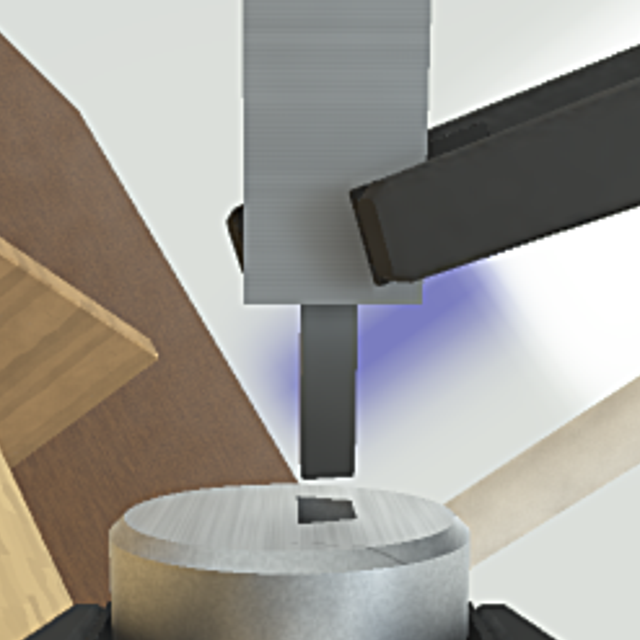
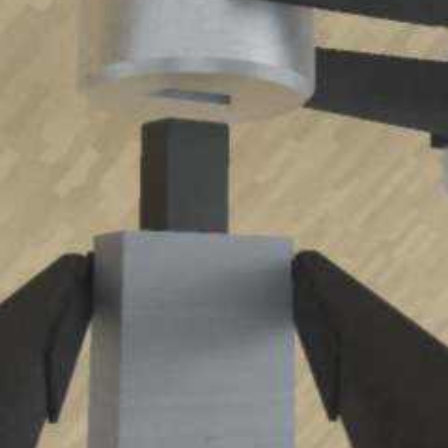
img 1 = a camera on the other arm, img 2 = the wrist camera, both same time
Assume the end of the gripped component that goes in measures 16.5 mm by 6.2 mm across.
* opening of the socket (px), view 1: [325, 509]
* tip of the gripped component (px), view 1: [325, 469]
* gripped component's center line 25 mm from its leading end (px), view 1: [328, 254]
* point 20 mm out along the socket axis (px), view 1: [327, 341]
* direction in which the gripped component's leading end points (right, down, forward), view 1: [0.00, 0.98, 0.20]
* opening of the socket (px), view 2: [193, 95]
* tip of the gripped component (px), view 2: [192, 123]
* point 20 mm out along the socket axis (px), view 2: [191, 211]
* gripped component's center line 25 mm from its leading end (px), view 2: [190, 270]
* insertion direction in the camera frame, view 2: [0.02, -0.99, 0.13]
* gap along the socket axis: 5 mm
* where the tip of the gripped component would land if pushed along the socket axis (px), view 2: [192, 95]
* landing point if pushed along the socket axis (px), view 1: [325, 509]
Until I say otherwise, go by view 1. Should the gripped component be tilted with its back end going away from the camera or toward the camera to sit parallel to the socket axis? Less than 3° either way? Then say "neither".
neither
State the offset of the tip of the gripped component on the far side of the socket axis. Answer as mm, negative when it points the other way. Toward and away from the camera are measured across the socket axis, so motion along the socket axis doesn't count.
0
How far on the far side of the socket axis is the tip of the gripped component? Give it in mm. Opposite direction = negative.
0
